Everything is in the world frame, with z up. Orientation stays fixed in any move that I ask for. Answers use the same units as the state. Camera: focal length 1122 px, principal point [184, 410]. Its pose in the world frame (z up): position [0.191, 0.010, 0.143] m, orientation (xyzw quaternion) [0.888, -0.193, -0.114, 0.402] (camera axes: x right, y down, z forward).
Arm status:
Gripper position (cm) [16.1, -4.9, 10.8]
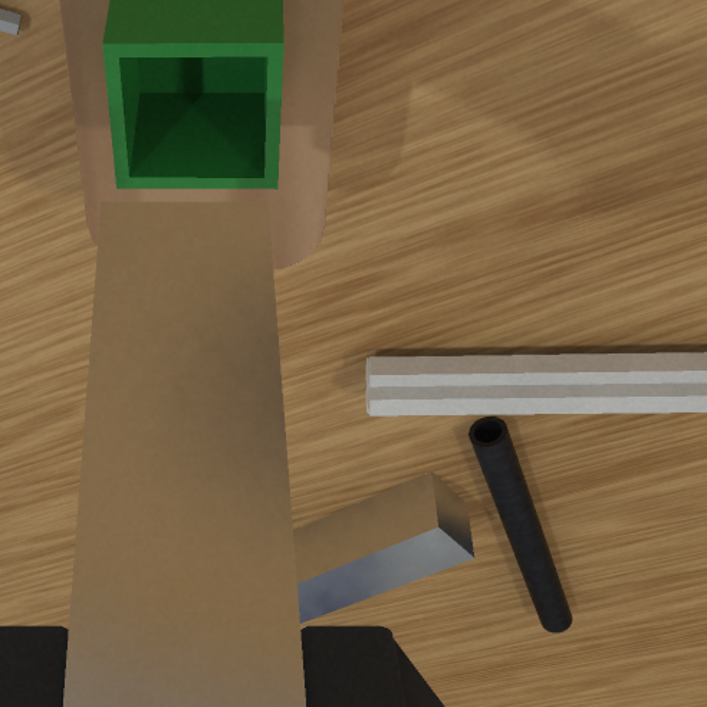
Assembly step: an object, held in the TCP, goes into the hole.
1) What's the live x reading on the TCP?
16.1
